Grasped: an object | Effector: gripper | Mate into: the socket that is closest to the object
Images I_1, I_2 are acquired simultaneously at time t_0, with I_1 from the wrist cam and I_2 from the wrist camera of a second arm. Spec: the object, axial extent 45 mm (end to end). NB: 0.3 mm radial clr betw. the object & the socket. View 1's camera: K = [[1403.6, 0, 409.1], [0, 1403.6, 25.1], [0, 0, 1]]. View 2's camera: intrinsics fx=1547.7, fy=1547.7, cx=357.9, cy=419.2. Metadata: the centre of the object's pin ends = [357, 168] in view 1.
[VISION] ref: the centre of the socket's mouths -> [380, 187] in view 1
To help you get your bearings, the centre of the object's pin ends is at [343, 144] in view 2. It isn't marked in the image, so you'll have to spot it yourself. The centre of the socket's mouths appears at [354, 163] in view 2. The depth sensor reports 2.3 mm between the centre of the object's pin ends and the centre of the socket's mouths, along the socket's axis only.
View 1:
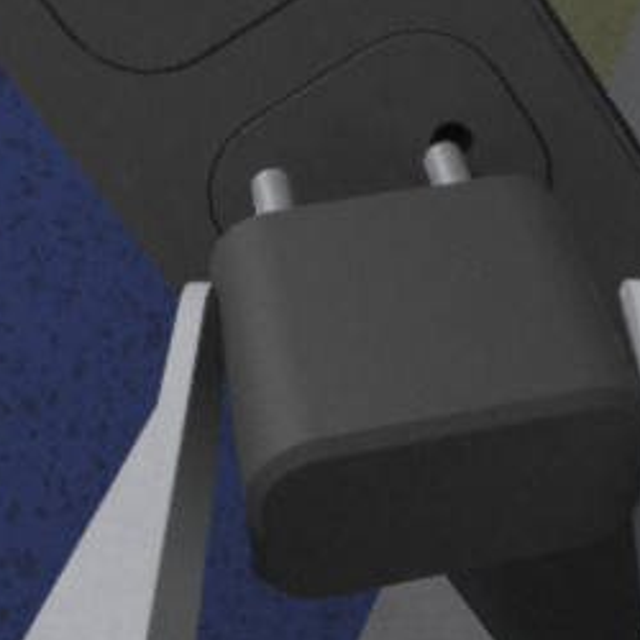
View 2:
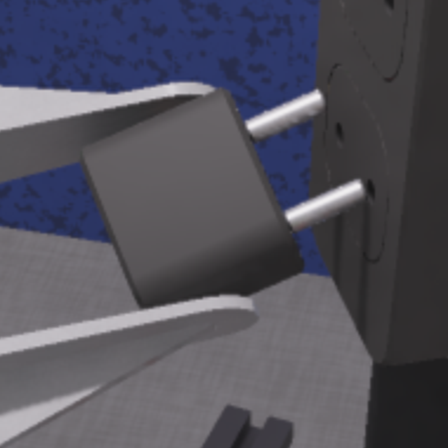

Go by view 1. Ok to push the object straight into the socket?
No. Tilt the object's back end 10° to the left and 19° toward the viewer, pivoting on its tip. Roll it 30° anticlockwise, as seen from its back end. Shift the object 2 mm to the right and 3 mm away from the viewer. Then push it straight in.
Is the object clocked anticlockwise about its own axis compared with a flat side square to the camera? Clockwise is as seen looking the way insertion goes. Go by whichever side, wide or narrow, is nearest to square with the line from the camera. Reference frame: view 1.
no
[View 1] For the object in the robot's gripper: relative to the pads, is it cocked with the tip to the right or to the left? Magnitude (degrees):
13° left
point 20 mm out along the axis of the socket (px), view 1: [384, 264]
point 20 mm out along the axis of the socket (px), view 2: [248, 176]
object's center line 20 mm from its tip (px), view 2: [242, 189]
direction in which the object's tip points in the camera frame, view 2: [0.92, -0.40, -0.02]
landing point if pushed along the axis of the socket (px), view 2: [355, 143]
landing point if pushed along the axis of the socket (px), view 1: [357, 160]
